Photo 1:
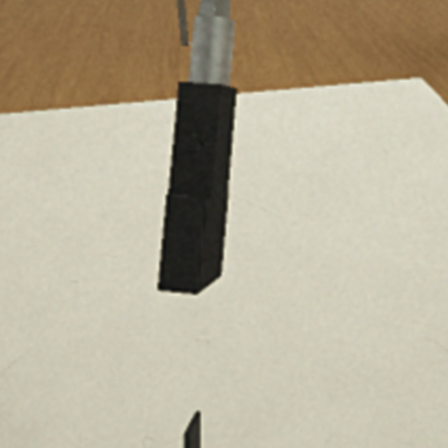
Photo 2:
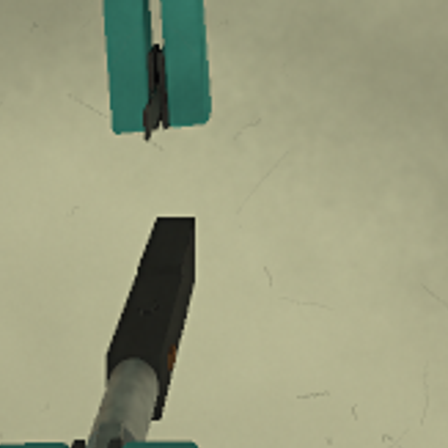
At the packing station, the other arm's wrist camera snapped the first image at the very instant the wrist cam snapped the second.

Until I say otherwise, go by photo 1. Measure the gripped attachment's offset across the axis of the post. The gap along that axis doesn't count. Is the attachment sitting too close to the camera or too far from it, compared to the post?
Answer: Too far
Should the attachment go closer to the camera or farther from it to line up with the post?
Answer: Closer
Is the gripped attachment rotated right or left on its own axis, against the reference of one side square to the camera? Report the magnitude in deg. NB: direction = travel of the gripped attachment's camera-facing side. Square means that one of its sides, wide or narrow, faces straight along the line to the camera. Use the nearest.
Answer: left, 20°
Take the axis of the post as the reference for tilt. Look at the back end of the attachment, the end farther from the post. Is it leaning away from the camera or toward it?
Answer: Away
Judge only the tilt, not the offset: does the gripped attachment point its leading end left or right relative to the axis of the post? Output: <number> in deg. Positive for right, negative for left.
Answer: -5
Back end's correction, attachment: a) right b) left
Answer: b
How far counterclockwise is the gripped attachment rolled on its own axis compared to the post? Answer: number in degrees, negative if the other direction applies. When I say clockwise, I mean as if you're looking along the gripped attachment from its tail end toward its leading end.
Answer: -5
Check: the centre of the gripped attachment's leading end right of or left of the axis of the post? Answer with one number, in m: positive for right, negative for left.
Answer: -0.0003
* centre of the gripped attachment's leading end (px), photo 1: (191,284)
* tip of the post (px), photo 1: (192,421)
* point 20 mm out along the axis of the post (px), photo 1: (193,262)
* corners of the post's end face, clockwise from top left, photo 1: (195,409), (201,409), (189,433), (182,433)
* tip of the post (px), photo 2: (145,126)
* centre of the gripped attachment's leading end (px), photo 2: (175,249)
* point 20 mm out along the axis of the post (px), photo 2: (127,169)
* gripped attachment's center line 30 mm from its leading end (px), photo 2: (135,380)
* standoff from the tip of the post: 0.0118 m
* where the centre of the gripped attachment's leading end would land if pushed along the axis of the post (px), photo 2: (182,216)
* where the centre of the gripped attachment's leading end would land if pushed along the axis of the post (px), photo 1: (190,360)
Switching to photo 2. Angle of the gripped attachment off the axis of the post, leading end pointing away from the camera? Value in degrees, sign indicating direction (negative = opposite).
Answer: -4
